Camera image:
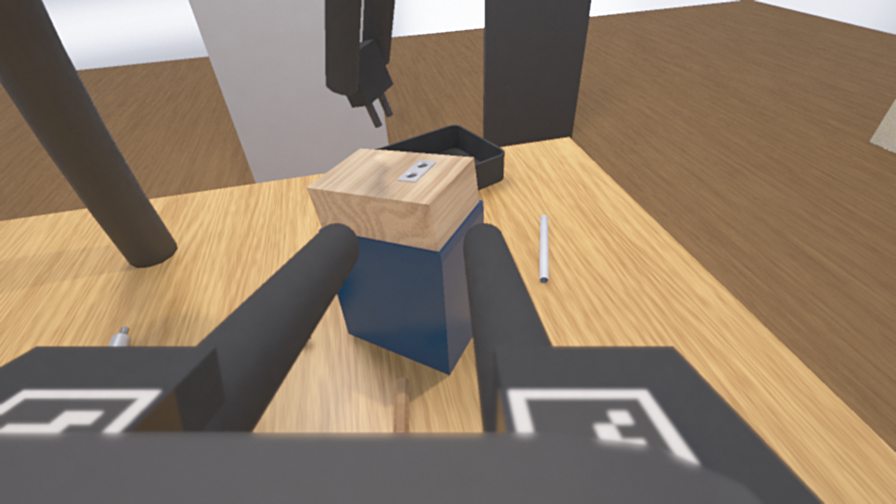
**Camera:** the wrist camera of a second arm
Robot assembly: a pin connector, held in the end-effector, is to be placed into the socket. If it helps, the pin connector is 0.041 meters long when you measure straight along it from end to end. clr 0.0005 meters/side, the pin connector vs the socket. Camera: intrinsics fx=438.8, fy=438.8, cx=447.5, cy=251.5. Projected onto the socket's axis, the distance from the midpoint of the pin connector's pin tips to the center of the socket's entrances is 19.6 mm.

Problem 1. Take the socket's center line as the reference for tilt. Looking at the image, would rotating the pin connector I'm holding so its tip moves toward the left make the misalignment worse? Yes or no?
No
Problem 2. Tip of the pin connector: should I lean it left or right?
Left.
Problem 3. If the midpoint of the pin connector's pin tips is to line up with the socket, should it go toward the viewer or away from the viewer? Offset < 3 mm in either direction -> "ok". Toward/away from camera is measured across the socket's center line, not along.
toward
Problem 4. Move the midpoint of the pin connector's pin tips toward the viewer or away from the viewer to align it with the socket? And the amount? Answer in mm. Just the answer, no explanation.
33 mm toward
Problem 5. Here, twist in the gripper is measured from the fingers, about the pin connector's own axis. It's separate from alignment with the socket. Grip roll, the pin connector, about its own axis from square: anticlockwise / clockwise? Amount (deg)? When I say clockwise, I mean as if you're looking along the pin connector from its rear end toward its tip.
11° clockwise
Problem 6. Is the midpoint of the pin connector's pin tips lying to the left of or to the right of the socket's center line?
left
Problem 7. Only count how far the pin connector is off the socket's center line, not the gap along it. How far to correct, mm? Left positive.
-12 mm
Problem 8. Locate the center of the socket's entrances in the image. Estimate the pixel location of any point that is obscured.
(417, 169)
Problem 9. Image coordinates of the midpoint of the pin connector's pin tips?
(384, 120)
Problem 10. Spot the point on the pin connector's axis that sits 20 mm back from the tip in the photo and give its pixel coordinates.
(369, 88)
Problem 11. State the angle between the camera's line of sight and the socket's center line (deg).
65
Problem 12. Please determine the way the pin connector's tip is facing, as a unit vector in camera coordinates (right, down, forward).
[0.32, 0.72, 0.61]
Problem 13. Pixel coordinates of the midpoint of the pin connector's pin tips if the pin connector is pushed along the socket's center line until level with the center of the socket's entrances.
(391, 151)
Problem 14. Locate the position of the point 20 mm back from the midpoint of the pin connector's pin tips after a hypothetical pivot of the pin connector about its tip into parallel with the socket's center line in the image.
(375, 85)
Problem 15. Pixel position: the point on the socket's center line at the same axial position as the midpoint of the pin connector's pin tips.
(409, 136)
